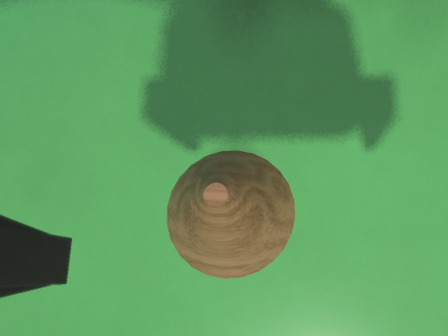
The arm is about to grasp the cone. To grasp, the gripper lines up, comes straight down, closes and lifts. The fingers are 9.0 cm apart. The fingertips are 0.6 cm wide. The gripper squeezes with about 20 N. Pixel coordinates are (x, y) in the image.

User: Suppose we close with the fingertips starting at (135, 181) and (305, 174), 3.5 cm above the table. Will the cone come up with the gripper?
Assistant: No
